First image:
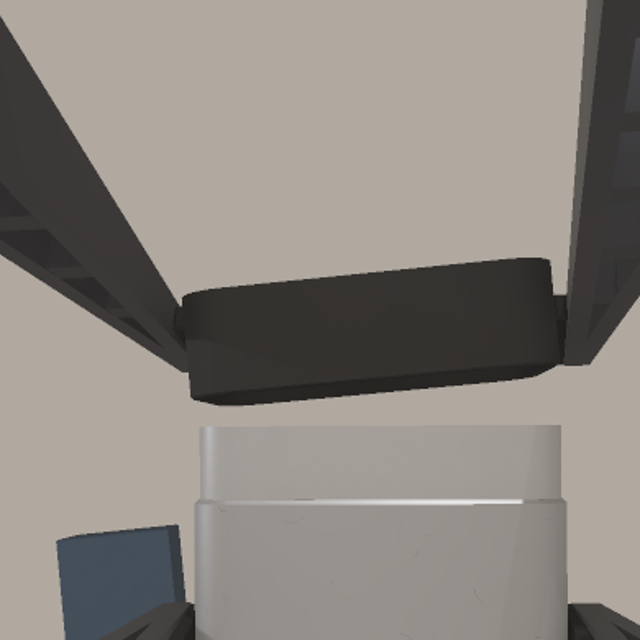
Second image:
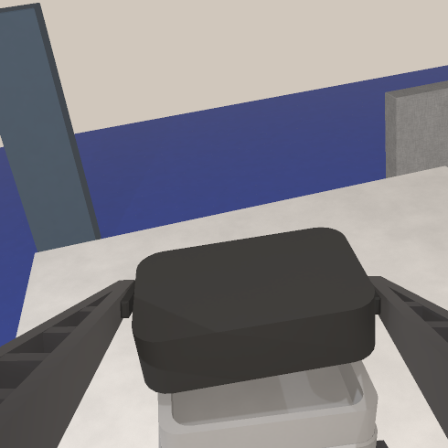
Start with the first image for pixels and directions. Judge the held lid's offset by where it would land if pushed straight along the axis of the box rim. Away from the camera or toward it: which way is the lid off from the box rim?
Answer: away
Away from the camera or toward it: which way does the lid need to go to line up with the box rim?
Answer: toward
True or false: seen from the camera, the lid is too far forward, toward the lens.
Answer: False
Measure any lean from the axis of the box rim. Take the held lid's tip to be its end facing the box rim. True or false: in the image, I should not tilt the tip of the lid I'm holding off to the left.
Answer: False
